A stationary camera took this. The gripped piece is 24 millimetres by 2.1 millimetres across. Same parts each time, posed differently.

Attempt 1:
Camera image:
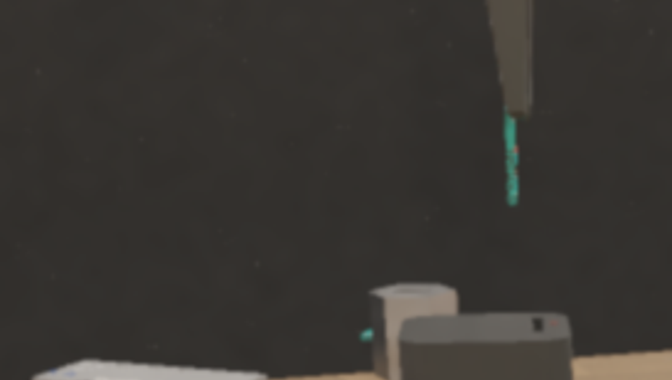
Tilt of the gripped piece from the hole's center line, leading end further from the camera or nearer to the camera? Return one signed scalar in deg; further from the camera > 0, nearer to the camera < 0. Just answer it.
10
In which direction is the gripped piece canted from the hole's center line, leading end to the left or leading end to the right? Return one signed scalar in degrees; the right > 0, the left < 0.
-1

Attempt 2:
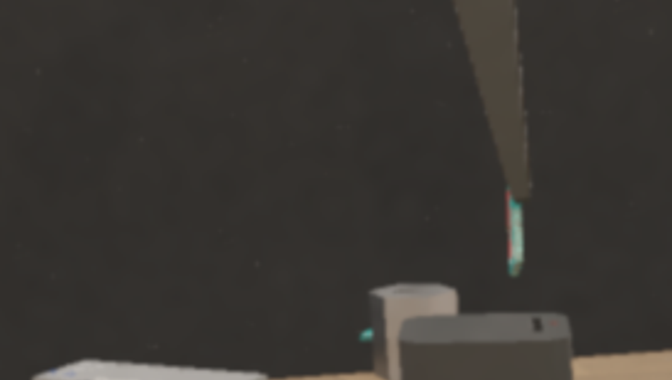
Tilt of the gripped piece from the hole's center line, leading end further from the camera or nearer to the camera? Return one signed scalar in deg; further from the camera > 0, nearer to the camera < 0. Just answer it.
-19
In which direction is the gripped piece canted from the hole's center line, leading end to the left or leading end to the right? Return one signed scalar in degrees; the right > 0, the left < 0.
-1

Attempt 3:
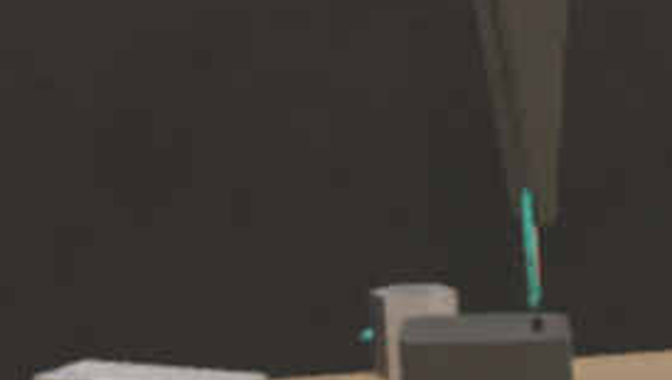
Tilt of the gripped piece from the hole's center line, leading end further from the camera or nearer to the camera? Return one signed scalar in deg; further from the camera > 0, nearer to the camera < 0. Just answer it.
0
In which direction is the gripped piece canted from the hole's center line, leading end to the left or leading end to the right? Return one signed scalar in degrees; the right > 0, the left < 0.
0

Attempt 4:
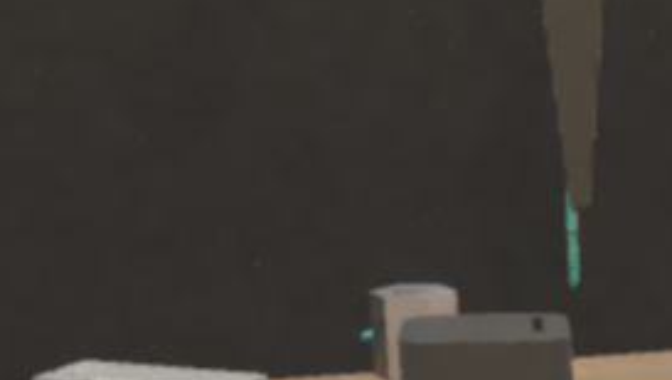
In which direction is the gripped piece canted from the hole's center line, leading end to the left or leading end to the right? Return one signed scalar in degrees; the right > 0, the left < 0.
-2

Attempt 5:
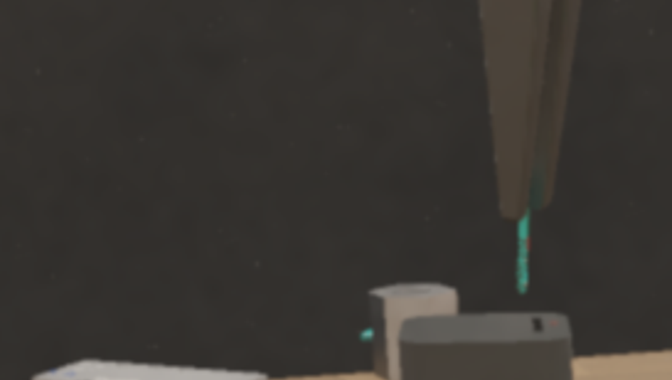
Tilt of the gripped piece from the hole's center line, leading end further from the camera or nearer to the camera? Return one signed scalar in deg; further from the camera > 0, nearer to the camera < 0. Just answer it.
8
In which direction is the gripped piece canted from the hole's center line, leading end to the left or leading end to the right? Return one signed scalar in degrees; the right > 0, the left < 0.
-5

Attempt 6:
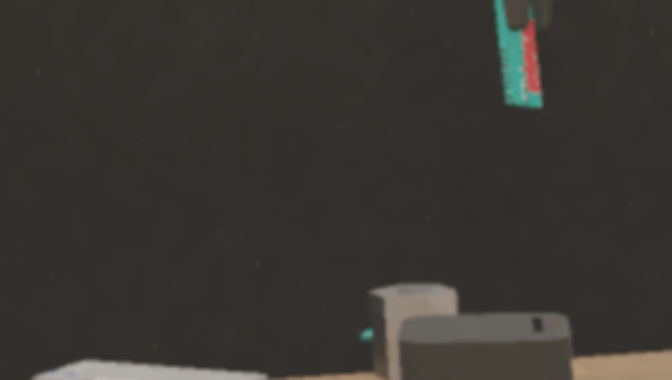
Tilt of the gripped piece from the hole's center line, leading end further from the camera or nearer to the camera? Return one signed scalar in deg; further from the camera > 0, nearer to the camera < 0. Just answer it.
-8
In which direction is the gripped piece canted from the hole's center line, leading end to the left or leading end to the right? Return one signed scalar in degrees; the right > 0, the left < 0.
2

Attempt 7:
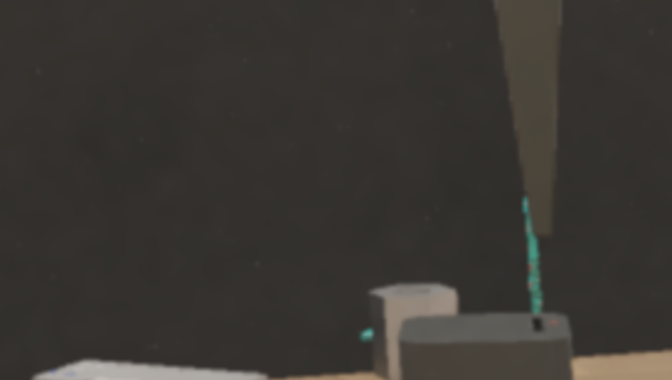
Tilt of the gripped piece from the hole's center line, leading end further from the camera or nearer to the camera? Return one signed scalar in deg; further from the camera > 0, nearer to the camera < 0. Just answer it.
0
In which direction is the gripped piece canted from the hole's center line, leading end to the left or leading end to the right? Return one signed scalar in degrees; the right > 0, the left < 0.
0

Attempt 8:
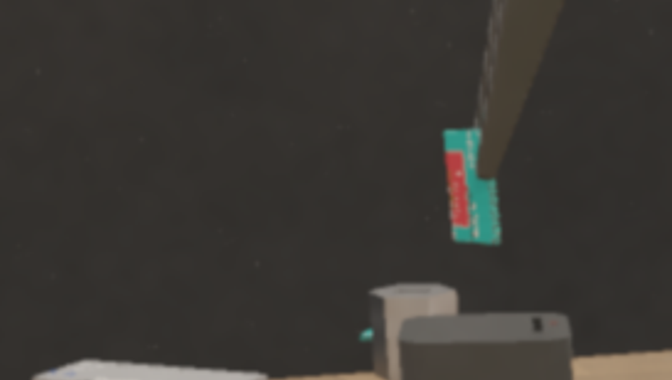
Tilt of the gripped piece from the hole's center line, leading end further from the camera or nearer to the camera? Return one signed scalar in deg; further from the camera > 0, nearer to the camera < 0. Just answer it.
-3
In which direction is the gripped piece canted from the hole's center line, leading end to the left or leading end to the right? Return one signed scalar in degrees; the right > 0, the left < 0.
1
